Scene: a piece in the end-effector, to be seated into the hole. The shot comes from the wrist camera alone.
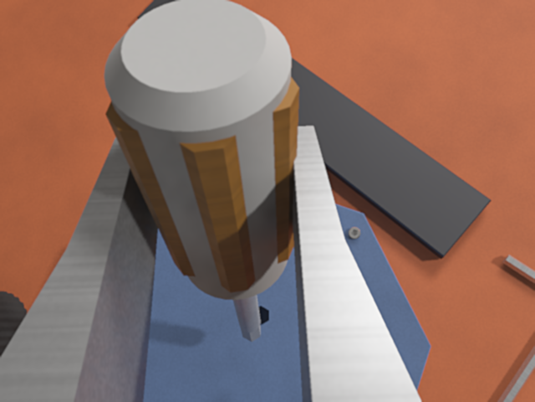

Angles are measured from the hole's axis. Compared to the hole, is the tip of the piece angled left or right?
Left.
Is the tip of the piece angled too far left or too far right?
Too far left
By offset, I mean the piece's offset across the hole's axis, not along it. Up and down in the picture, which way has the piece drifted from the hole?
Down
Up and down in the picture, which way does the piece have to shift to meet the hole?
Up
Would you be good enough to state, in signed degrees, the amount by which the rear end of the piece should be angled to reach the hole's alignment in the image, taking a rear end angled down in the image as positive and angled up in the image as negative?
+18.1°
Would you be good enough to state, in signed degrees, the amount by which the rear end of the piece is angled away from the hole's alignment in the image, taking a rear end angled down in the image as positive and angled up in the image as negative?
-18.1°
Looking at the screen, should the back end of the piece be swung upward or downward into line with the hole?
downward
